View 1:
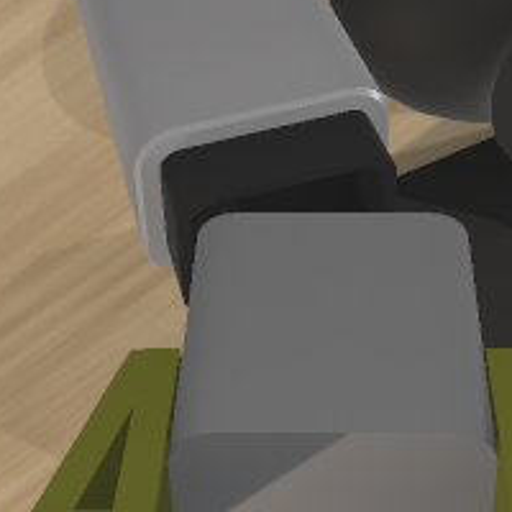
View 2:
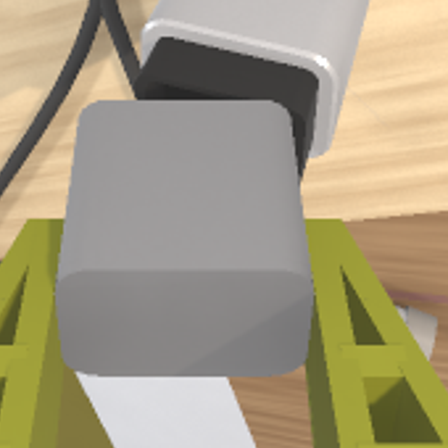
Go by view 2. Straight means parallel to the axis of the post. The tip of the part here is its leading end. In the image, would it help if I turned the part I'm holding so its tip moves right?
Yes

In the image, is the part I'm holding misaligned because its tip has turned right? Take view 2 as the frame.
No

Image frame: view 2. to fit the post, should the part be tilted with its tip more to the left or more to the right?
right

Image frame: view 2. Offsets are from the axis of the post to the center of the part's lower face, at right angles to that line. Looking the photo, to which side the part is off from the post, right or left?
Left

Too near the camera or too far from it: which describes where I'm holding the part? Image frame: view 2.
Too near the camera.

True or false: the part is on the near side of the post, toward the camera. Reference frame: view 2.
True

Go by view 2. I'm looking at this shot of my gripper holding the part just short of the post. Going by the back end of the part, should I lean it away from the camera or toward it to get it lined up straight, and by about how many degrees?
Away from the camera, 6°

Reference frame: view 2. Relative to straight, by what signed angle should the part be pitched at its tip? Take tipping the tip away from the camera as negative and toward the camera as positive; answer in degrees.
+6°
